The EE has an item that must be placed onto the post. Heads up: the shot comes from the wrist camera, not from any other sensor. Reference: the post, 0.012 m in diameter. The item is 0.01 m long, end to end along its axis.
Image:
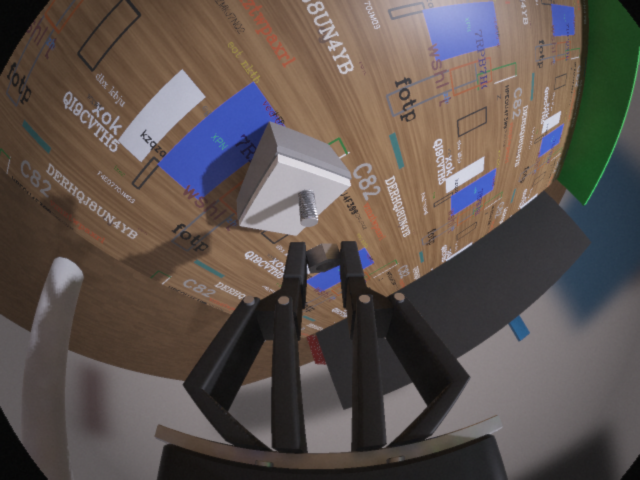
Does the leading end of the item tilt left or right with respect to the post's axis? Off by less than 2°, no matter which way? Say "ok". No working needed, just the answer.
Left

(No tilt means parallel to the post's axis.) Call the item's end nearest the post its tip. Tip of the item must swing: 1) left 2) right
2

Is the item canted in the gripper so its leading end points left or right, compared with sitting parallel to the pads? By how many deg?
16° left
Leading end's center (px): (320, 251)
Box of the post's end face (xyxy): [300, 218, 318, 227]
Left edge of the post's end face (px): (300, 223)
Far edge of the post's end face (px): (309, 227)
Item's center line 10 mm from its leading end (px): (325, 266)
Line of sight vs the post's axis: 60°
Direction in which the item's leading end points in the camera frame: [-0.32, -0.86, 0.40]
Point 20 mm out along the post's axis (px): (312, 250)
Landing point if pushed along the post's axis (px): (316, 220)
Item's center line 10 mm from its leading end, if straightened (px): (322, 266)
